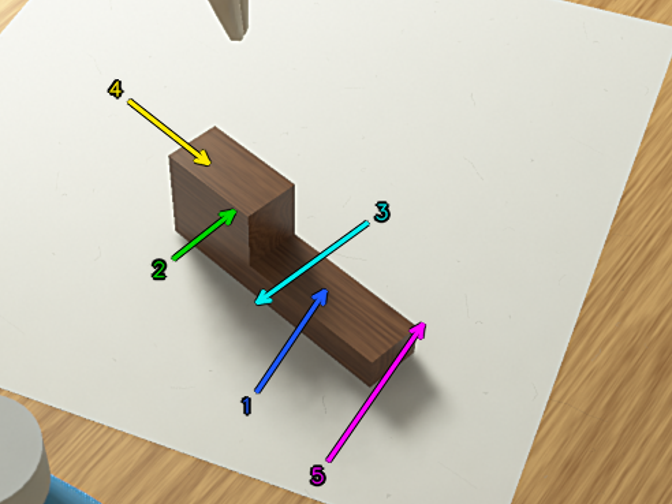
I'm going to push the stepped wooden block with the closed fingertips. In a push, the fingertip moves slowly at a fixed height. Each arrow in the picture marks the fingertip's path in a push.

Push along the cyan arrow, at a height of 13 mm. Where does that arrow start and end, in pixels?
From (366, 223) to (257, 302)

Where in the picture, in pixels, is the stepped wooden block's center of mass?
(265, 242)

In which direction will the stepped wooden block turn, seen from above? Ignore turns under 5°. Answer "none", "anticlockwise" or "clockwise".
clockwise
